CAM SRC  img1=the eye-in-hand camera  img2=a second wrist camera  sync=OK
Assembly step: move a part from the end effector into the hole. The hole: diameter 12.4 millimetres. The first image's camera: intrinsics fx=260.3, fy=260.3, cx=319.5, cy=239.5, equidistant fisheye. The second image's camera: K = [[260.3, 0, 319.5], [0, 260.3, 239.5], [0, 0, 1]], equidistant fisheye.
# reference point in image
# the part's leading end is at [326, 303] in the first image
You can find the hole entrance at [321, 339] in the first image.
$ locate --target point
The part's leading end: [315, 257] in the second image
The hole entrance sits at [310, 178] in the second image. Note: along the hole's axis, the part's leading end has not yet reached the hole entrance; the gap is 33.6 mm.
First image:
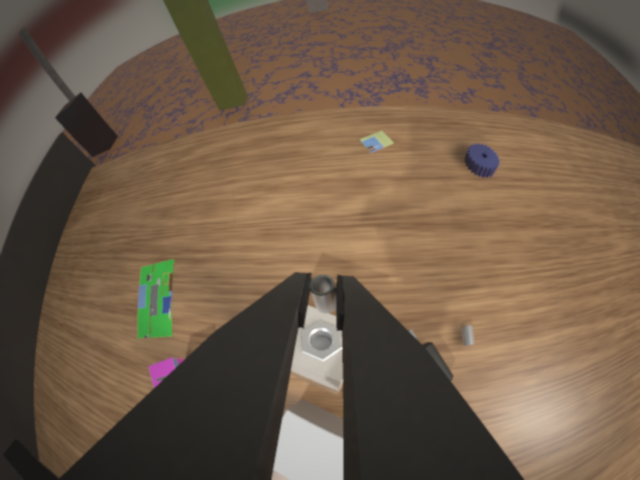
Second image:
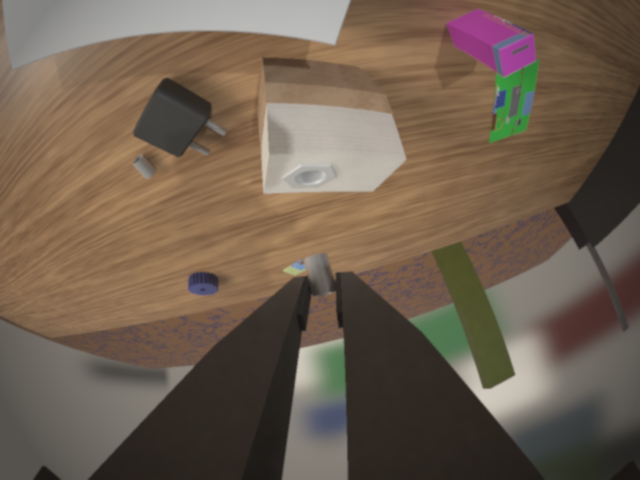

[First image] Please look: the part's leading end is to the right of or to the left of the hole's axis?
right

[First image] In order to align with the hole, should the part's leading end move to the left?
yes
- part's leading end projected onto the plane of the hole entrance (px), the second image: [305, 182]
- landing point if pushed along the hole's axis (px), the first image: [326, 333]

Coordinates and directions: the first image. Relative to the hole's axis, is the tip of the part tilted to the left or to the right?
right

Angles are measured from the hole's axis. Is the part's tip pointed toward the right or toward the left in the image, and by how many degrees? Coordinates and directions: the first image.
Toward the right, 8°
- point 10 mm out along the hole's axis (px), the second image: [313, 199]
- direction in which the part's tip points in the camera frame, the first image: [0.14, 0.67, 0.73]
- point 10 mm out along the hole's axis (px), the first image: [320, 332]

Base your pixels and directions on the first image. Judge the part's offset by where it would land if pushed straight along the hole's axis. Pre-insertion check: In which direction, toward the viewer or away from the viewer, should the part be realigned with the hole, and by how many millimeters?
Toward the viewer, 3.9 mm

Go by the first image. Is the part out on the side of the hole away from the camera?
Yes
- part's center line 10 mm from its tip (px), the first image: [323, 291]
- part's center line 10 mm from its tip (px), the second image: [321, 280]

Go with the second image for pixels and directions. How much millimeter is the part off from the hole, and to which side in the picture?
2.2 mm to the left

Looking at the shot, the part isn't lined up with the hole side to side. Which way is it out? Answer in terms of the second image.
Left
